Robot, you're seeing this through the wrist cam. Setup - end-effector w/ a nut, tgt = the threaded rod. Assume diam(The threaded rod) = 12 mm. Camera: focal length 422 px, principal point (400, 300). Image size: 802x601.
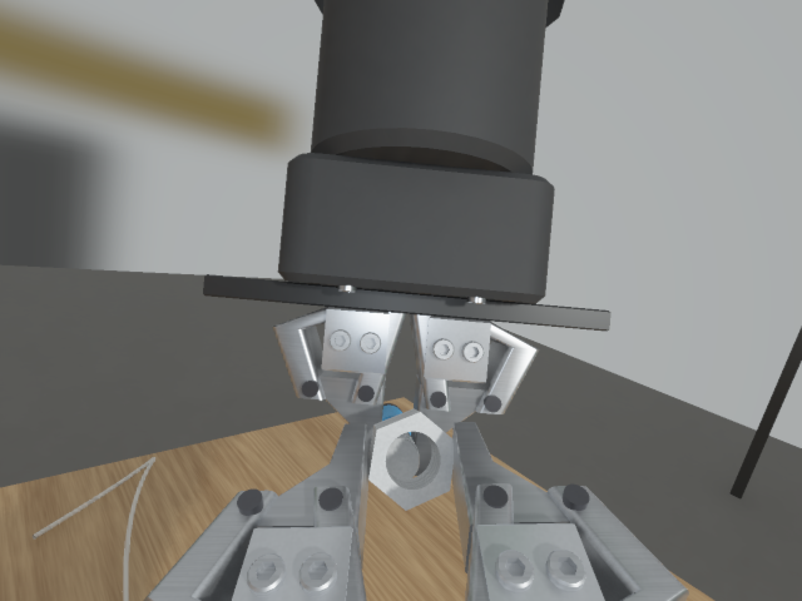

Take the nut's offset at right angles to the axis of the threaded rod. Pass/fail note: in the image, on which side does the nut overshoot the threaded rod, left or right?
Right
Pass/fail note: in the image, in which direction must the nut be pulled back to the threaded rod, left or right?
Left
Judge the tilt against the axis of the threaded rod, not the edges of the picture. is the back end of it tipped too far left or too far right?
right
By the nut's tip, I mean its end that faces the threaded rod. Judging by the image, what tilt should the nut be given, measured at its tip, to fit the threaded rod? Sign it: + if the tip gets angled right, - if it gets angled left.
4°
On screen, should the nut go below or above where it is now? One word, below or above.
below
